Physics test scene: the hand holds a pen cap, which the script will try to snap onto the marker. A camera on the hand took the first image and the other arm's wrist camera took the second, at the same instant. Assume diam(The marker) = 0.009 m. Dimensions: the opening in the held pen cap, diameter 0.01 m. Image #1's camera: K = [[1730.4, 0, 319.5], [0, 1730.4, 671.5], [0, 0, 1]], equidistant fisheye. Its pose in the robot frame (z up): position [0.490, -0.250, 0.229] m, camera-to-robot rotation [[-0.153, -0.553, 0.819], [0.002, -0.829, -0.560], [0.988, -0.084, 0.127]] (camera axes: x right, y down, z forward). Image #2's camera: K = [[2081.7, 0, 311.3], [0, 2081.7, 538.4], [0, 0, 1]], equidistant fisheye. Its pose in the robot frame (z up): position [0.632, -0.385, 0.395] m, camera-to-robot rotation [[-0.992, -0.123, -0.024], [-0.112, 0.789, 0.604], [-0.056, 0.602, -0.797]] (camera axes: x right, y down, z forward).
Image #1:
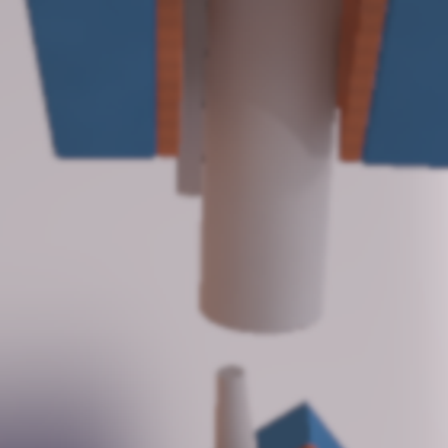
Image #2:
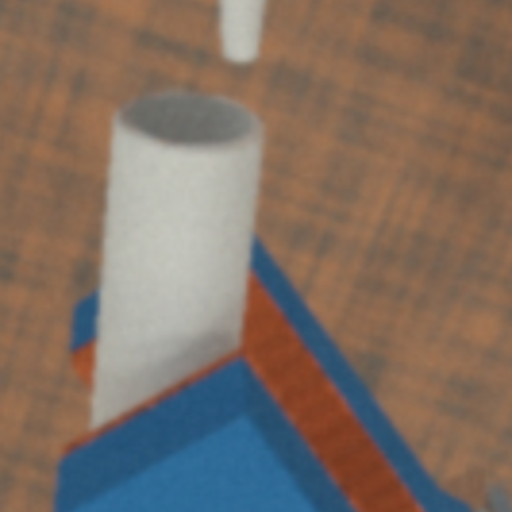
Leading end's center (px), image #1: (261, 311)
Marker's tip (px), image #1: (230, 371)
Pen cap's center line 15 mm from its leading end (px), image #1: (267, 161)
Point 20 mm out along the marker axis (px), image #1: (220, 174)
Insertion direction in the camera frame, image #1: [0.02, 0.79, 0.61]
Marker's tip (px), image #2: (240, 53)
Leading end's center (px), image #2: (190, 118)
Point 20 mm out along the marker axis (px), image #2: (231, 266)
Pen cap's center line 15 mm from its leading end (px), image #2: (173, 285)
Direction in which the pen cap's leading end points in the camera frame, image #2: [0.12, -0.82, -0.56]
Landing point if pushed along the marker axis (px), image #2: (191, 70)
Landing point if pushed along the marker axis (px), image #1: (263, 352)

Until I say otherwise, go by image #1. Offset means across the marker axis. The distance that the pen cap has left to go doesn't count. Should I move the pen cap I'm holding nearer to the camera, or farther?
I should move it nearer.

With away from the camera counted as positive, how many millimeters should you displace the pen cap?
-4 mm

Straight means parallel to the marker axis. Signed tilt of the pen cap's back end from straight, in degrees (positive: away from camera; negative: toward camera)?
+3.7°

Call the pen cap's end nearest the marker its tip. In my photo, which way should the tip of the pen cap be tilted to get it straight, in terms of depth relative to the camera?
Away from the camera

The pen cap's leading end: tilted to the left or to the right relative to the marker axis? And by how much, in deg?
4.5 degrees left

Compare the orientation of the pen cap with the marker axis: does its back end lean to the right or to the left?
Right

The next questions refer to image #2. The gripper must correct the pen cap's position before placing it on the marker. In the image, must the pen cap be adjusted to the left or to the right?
To the right

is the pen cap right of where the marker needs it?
no
